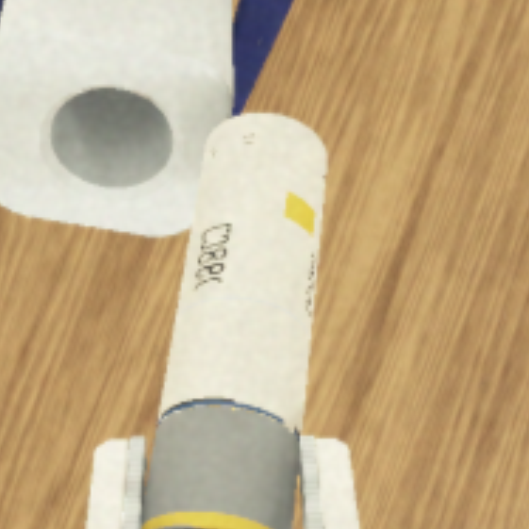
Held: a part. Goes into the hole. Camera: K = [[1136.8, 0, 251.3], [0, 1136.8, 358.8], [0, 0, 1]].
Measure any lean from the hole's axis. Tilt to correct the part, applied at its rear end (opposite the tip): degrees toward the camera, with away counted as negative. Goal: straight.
10°

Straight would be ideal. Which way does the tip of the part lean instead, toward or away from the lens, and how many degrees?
Toward the lens, 10°

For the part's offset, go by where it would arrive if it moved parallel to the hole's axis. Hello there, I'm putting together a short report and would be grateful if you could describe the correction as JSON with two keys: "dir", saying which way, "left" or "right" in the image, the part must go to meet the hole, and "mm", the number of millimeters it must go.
{"dir": "left", "mm": 23.3}

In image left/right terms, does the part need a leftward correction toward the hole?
Yes

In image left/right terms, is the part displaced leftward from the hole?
No

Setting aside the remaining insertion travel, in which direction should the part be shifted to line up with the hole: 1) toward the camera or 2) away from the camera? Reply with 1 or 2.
2

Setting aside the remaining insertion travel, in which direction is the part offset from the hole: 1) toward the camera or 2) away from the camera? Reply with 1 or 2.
1

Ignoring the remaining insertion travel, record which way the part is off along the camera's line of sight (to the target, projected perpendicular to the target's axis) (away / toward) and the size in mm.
Toward, 3.0 mm

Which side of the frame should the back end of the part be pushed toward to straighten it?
Right
